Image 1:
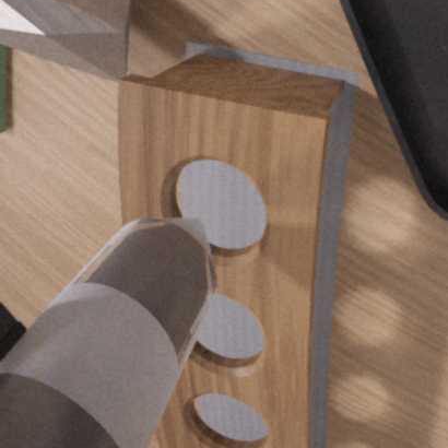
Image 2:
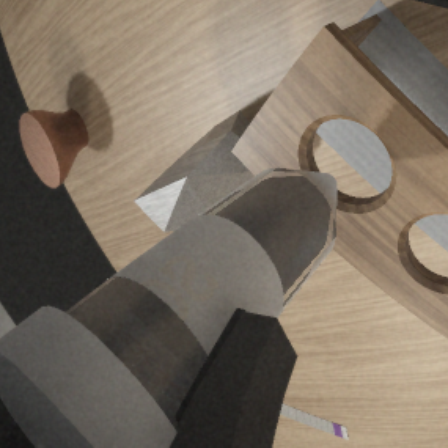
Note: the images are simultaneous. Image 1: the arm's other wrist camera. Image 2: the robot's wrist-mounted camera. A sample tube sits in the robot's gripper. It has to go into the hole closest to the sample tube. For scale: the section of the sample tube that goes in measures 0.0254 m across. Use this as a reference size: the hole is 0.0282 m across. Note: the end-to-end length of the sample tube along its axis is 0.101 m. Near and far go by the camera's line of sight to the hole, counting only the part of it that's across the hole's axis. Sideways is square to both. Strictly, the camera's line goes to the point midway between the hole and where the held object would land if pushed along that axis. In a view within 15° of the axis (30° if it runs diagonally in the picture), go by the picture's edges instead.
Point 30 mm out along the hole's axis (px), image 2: (302, 218)
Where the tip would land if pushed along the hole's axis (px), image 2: (341, 166)
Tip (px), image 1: (194, 229)
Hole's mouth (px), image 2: (345, 166)
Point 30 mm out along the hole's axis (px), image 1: (167, 275)
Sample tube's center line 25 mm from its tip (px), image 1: (158, 279)

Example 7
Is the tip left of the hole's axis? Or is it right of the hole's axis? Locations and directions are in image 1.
Left
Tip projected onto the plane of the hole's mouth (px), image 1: (209, 210)

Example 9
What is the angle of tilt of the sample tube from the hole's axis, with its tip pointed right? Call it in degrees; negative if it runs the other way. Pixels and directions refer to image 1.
-1
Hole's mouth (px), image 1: (213, 213)
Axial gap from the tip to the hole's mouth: 10.7 mm
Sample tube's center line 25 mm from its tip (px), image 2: (285, 221)

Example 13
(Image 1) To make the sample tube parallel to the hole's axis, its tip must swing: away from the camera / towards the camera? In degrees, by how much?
6 degrees towards

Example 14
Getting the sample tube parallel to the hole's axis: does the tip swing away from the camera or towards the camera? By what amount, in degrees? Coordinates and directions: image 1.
6 degrees towards
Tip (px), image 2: (327, 183)

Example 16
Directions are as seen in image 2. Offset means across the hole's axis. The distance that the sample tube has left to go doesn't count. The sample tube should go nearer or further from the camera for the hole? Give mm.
Nearer, 1.1 mm.

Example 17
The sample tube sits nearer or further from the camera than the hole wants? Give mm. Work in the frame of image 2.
Further, 1.1 mm.
